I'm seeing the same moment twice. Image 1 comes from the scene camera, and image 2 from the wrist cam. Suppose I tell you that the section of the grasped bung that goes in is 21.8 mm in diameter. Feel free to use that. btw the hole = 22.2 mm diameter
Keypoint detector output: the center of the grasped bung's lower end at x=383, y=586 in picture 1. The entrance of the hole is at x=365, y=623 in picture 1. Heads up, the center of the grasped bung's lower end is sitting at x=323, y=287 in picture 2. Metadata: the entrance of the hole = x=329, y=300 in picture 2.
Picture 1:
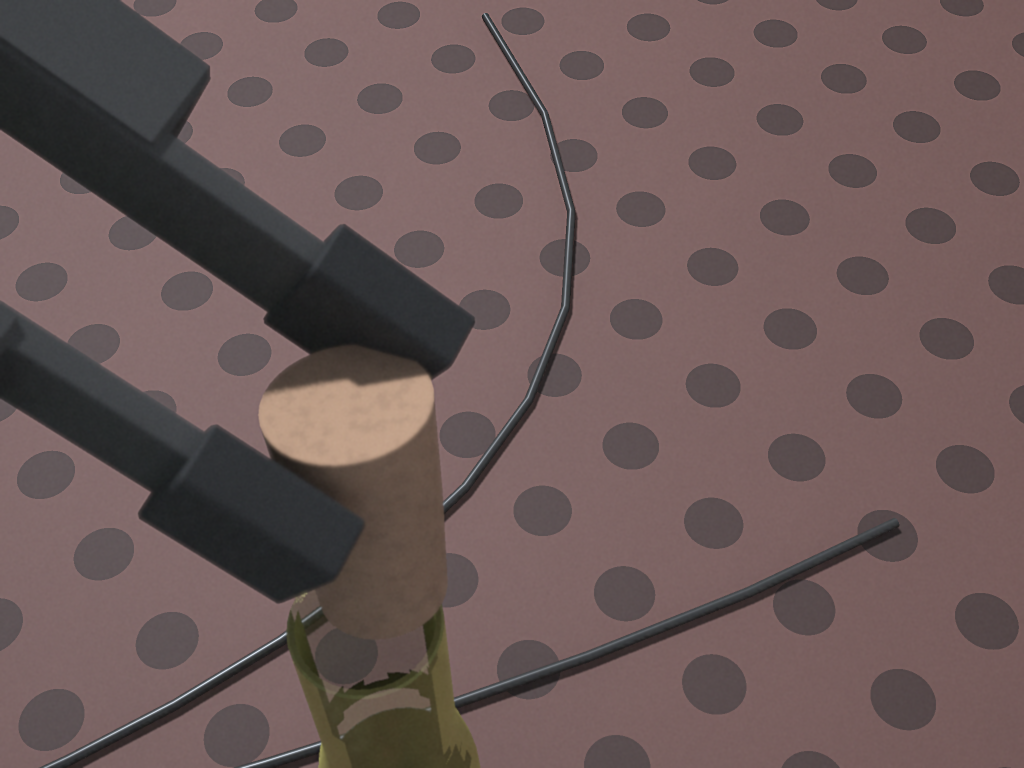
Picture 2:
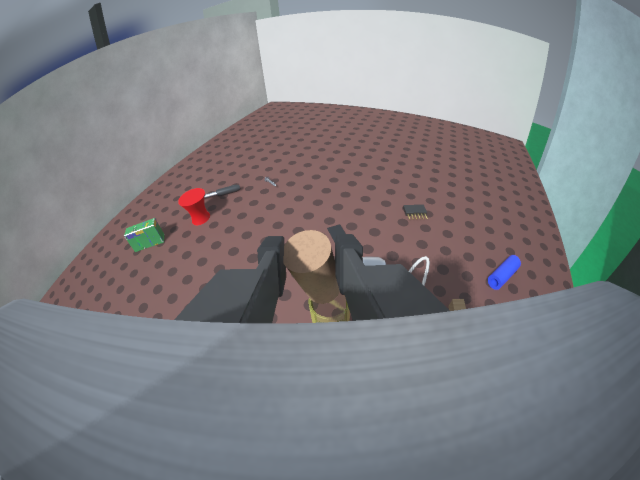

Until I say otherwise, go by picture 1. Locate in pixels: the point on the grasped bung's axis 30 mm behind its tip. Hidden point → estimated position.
x=355, y=447
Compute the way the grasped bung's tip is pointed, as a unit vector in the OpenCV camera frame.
[0.06, 0.74, 0.67]
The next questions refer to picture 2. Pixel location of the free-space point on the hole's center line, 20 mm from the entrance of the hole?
x=327, y=280
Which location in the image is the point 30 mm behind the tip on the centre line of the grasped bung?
x=310, y=260
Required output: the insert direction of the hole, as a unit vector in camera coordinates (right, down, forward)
[0.07, 0.69, 0.72]
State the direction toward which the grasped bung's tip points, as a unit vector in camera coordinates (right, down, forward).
[0.22, 0.58, 0.78]
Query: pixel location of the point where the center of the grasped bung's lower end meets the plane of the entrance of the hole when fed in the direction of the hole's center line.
x=324, y=296
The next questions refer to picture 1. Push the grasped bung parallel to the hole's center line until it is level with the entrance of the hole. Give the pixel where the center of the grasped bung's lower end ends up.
x=388, y=615
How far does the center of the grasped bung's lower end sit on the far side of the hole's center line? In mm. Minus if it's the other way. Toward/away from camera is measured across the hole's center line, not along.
0.4
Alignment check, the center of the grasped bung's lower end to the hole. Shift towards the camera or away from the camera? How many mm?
Towards, 0.4 mm
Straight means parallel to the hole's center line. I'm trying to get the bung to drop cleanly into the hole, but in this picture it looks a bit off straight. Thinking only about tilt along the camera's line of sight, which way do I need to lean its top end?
Toward the camera
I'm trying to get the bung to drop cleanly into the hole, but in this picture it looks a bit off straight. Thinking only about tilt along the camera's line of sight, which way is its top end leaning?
Away from the camera
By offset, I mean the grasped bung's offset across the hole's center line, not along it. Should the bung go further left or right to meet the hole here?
left
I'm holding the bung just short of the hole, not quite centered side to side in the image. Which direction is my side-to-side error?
Rightward.
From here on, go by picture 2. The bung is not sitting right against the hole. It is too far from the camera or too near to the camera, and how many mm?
Too far from the camera, by 2.8 mm.
